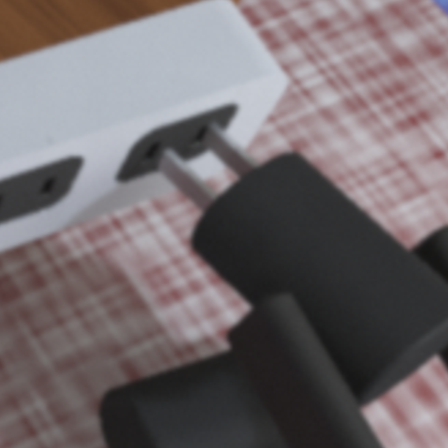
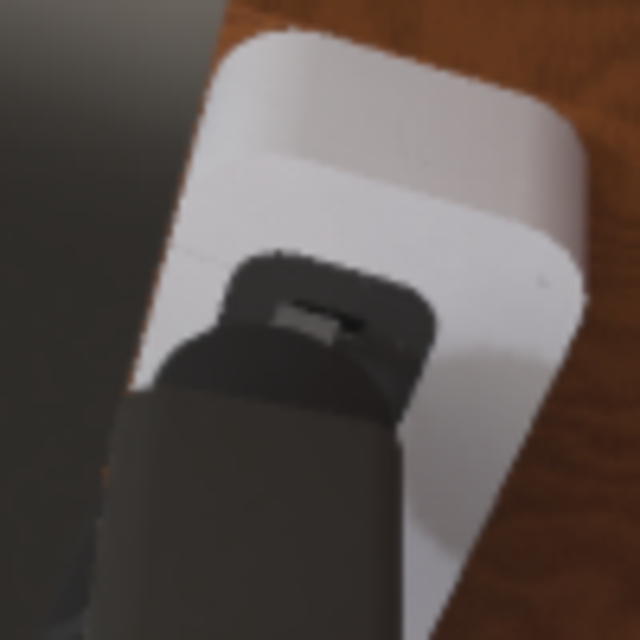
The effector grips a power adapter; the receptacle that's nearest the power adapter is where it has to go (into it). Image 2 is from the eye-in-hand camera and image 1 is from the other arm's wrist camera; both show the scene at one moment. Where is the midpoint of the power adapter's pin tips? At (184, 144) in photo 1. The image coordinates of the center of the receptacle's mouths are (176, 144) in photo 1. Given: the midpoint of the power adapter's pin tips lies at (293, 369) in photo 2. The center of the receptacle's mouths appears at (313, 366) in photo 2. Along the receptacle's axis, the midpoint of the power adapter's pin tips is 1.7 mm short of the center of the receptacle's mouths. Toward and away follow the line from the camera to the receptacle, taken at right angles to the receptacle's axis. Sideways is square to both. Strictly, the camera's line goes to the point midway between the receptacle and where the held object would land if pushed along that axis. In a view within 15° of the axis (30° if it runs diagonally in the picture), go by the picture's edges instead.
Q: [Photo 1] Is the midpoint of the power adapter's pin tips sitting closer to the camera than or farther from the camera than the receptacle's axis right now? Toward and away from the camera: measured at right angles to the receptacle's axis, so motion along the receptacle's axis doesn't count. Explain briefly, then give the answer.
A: Photo 1: tip at (184, 144), receptacle at (176, 144)
Photo 2: tip at (293, 369), receptacle at (313, 366)
Let g be the gap along the axis, d the offset away from photo 1's camera, and s the offset to the right in photo 1
s ≈ 1.4 mm
In photo 1 it looks 1.0 mm out along the axis: 0.93 g + 0.37 d = 1.0
In photo 2 it looks -1.9 mm across the axis (right is positive): 0.9 d - 0.45 s = -1.9
Solving: g = 1.6 mm, d = -1.4 mm
=> closer
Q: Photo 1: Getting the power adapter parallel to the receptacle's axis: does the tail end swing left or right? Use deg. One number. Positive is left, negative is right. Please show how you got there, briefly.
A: Tip at (184, 144)
50 mm back along its center line: (361, 310)
If it were straight, that would be at (314, 341)
The difference has a component of 55.8 px right
At about 5.37 px/mm, that's 55.8 / 5.37 = 10.4 mm
Its tail end leans asin(10.4 / 50) = 12° that way, so its tip points left
=> 12
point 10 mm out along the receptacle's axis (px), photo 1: (200, 180)
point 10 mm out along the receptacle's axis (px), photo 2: (302, 431)
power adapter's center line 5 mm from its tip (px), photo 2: (285, 393)
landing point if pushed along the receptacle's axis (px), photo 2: (295, 359)
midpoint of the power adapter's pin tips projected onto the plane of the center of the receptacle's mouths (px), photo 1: (180, 138)
